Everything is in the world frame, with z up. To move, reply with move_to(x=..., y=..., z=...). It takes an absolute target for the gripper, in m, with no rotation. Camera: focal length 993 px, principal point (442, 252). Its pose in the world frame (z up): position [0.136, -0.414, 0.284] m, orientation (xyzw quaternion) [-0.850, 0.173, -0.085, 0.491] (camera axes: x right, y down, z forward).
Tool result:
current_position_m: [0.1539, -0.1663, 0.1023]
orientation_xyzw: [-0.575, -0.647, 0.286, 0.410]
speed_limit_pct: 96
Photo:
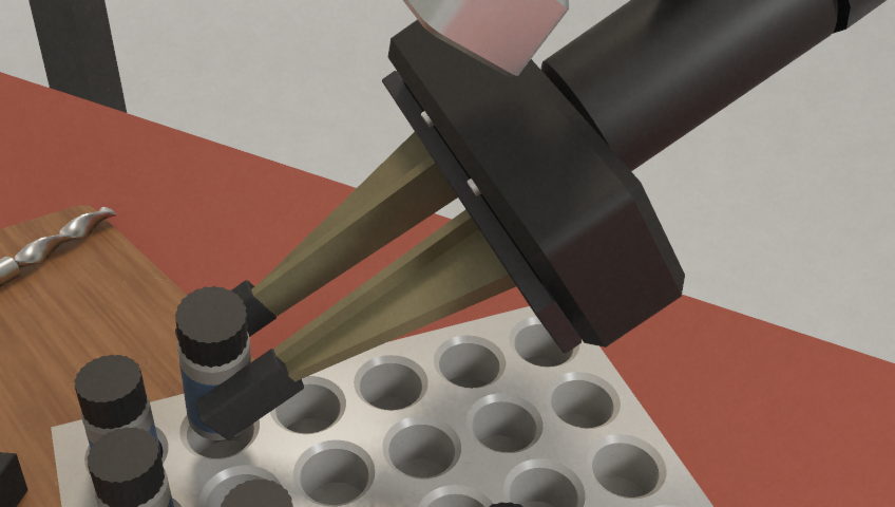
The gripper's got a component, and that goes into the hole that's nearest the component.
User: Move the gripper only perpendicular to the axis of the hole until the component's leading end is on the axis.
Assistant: move_to(x=0.1537, y=-0.1609, z=0.1033)
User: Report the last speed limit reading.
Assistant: 96%
